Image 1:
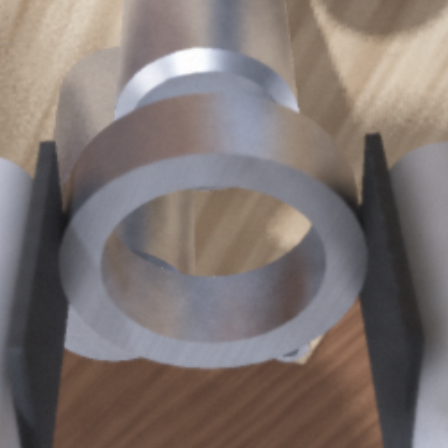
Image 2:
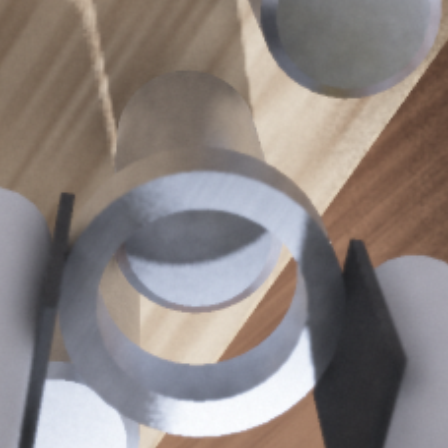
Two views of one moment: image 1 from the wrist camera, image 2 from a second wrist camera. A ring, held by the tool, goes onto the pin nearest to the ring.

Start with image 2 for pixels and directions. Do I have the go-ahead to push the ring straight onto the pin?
Yes. It's lined up and straight, so guide it straight on.
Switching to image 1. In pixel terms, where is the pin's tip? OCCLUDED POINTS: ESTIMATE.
(207, 132)
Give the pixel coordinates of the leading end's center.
(212, 203)
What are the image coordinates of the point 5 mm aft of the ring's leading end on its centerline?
(213, 243)
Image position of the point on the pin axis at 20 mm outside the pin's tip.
(209, 288)
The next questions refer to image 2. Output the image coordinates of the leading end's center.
(198, 274)
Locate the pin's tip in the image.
(197, 238)
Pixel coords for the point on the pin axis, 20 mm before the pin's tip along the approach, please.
(206, 318)
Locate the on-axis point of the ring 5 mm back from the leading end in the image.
(200, 294)
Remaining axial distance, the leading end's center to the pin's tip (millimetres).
9.8 mm
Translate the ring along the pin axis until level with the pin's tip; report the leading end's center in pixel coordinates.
(194, 238)
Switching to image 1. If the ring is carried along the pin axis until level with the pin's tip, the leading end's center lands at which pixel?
(210, 132)
